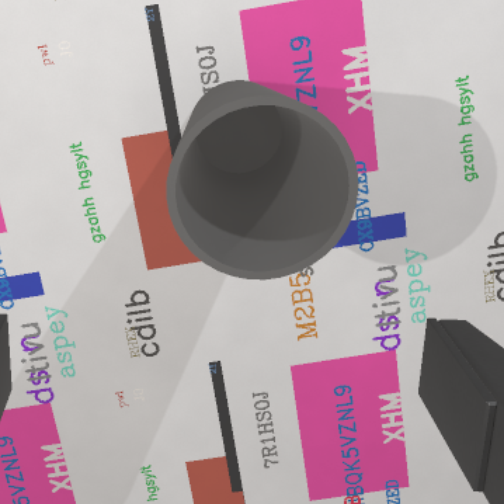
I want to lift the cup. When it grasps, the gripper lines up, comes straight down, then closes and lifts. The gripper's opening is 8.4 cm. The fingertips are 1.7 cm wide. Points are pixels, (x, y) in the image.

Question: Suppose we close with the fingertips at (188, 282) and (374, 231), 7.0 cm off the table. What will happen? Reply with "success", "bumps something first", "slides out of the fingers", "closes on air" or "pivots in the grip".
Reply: slides out of the fingers
